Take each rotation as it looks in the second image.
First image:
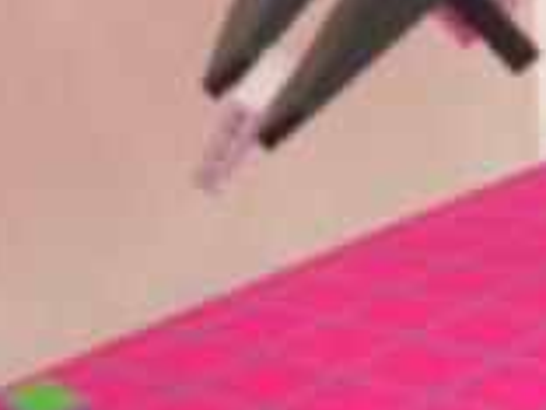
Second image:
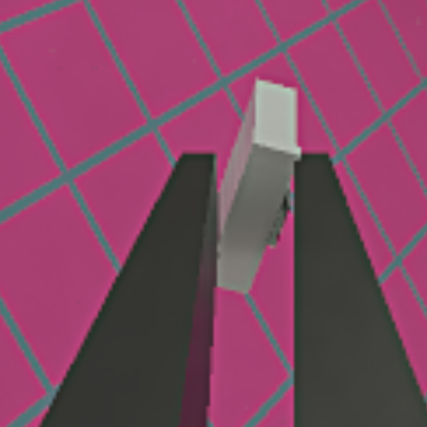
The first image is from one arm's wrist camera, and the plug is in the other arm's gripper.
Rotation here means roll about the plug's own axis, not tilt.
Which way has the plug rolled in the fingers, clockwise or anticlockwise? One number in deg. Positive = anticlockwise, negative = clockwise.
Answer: -18
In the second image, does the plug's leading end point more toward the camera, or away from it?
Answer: away
